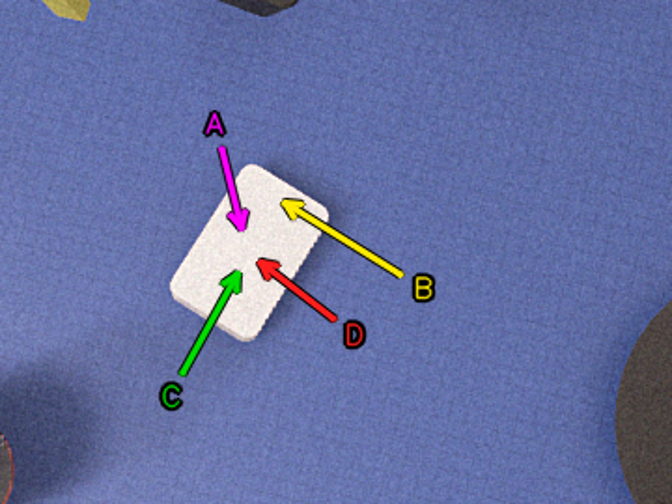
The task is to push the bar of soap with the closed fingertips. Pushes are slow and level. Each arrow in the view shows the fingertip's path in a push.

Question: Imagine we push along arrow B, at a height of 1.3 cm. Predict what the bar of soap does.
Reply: It slides, and turns counterclockwise by about 30° (seen from above).
